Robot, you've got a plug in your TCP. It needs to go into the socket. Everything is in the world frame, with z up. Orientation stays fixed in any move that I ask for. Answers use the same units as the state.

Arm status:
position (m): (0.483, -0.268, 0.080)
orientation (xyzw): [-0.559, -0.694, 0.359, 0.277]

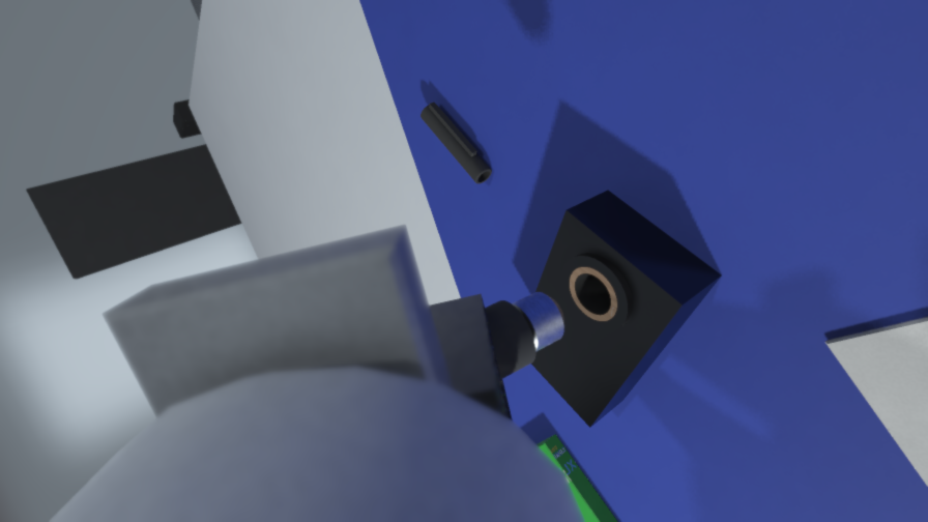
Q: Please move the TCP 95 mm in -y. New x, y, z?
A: (0.483, -0.363, 0.080)

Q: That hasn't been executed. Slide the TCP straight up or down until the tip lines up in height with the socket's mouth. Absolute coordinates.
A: (0.483, -0.268, 0.052)
